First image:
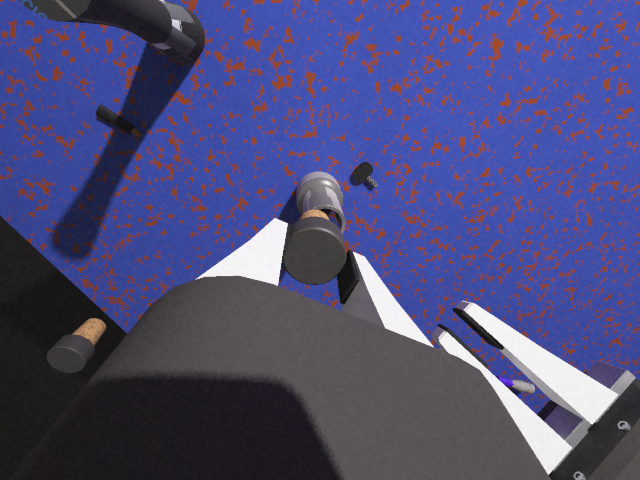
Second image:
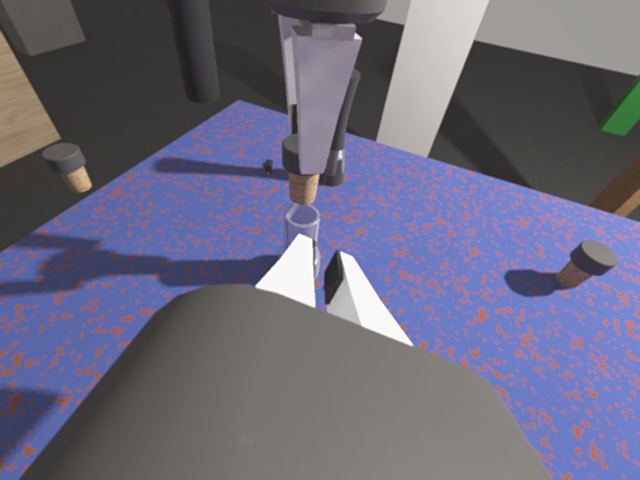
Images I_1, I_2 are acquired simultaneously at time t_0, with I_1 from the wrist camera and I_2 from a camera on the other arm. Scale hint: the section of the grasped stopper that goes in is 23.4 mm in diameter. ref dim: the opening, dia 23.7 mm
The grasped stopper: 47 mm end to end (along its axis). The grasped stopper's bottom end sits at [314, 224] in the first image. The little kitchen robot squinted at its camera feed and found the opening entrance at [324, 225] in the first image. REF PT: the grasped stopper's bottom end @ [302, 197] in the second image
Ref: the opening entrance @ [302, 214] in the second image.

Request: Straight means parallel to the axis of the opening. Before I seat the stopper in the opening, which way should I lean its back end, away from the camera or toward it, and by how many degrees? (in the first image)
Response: Away from the camera, by 2 degrees.
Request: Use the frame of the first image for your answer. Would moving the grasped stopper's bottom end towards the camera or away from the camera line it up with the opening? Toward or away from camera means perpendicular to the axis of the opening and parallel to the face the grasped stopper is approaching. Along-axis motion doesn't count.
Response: Away
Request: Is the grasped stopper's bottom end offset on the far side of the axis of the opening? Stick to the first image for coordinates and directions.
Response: No
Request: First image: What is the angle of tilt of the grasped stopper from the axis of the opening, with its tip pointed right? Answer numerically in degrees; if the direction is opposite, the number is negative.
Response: +3
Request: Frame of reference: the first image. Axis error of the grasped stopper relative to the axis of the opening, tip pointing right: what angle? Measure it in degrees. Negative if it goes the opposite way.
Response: +3
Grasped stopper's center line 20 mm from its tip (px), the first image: [314, 236]
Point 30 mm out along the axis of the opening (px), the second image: [304, 184]
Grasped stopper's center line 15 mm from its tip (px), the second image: [303, 181]
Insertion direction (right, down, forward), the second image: [-0.09, 0.67, 0.73]
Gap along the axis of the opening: 10.3 mm
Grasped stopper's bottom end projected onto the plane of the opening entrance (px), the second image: [301, 206]
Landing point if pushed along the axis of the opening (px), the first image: [313, 218]
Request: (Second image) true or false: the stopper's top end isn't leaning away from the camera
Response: false
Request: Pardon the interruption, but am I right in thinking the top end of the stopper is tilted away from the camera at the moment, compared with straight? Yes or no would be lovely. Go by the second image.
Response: Yes
